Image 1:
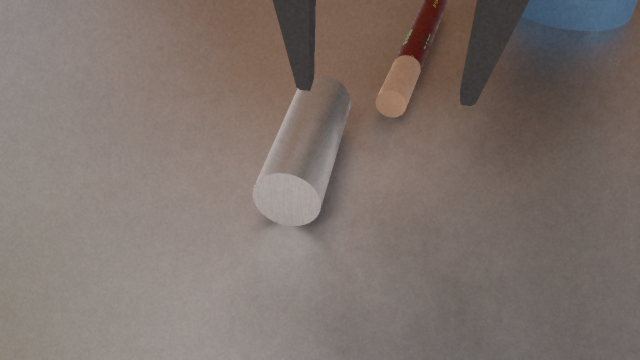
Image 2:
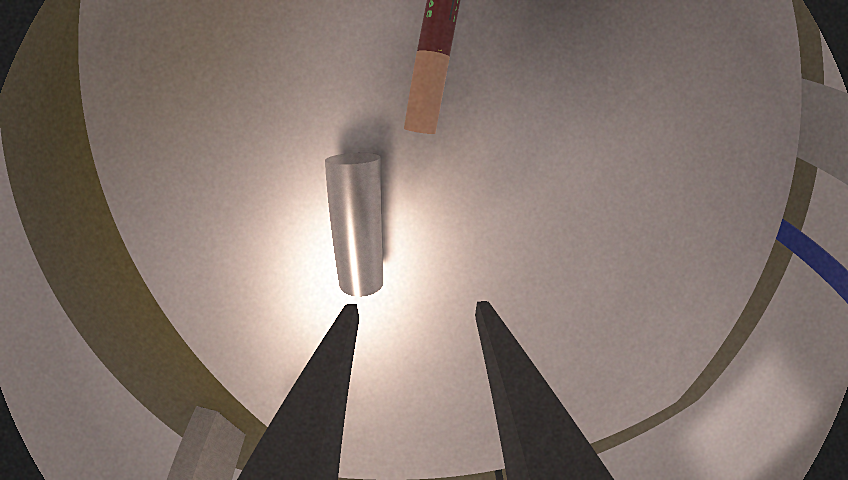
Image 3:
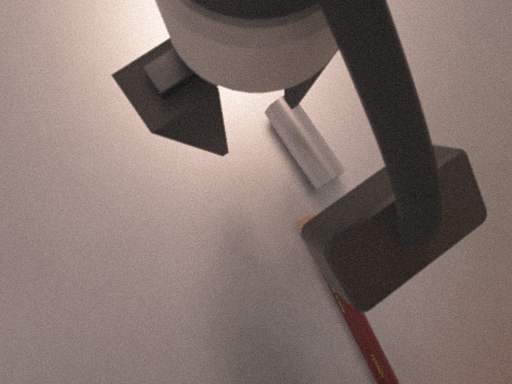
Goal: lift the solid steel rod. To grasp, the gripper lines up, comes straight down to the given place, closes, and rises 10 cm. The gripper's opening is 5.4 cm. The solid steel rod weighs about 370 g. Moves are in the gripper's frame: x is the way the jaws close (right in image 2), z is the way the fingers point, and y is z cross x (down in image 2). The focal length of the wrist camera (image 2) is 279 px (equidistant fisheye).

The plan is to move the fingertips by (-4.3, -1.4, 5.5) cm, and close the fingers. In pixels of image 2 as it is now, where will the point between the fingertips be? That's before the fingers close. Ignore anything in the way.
(343, 230)

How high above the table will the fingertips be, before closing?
0.3 cm

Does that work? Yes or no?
Yes

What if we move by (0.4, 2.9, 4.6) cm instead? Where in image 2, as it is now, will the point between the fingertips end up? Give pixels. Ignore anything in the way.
(422, 294)

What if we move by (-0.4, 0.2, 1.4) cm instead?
(408, 293)

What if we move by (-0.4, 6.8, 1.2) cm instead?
(412, 372)

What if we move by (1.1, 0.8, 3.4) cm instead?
(436, 278)

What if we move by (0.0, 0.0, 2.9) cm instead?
(416, 273)

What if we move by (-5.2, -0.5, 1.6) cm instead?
(314, 279)

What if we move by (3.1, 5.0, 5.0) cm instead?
(461, 312)

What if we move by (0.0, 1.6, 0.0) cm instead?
(417, 334)
